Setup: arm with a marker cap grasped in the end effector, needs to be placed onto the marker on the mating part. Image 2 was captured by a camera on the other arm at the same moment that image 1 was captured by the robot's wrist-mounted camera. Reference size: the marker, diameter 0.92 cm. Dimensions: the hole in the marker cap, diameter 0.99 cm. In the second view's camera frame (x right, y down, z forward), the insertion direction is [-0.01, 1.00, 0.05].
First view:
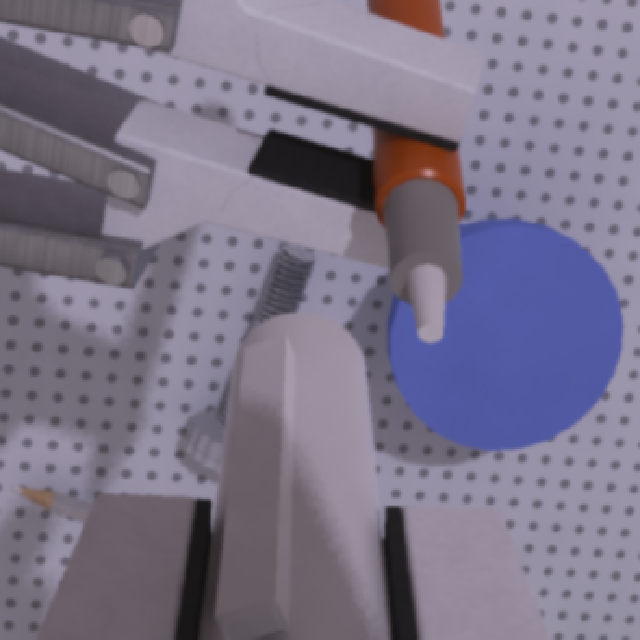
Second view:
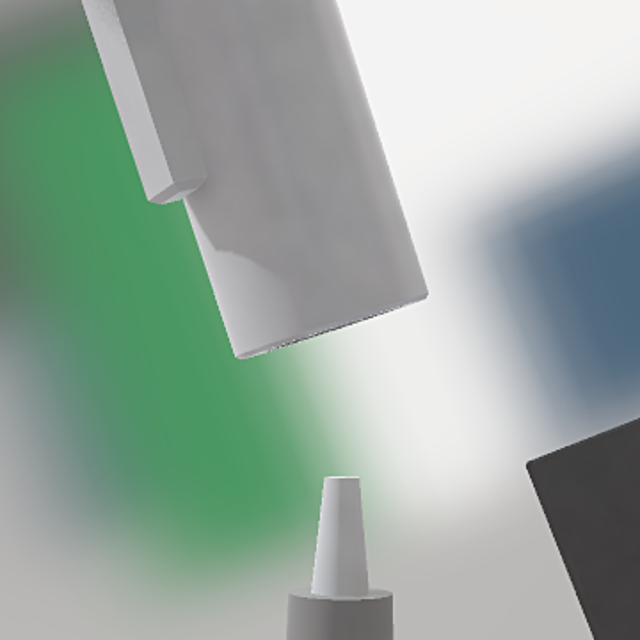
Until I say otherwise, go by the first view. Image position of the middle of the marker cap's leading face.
(299, 373)
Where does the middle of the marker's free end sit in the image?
(430, 333)
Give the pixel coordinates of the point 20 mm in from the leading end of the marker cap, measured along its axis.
(298, 470)
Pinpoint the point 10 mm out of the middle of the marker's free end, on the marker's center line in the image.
(436, 399)
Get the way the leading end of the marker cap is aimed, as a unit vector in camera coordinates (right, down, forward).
[0.02, -0.26, 0.97]
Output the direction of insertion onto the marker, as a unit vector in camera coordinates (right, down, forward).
[0.04, -0.56, 0.83]
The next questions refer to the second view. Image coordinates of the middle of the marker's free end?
(342, 477)
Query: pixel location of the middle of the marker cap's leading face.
(333, 329)
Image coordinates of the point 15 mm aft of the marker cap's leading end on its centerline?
(262, 111)
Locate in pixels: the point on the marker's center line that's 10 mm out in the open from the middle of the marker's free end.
(343, 349)
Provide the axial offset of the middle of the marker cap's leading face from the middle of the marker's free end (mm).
10.5 mm
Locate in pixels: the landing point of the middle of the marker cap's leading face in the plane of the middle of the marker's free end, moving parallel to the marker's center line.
(330, 487)
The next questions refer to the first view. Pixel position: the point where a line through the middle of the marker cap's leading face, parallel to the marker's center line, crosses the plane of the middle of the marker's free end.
(301, 305)
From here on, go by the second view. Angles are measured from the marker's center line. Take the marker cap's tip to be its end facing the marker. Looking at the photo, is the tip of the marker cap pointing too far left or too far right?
It's pointing too far right.
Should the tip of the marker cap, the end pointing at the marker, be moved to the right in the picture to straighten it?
No
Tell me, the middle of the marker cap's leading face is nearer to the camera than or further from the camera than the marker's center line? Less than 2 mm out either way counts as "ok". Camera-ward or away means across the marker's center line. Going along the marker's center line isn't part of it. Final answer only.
Nearer
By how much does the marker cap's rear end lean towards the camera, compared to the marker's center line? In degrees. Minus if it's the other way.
3
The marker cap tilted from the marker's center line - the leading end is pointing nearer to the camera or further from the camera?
Further
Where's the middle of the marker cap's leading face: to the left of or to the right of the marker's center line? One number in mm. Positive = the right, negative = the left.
-0.8
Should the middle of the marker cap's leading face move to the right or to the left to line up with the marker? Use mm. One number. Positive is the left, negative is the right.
-0.8
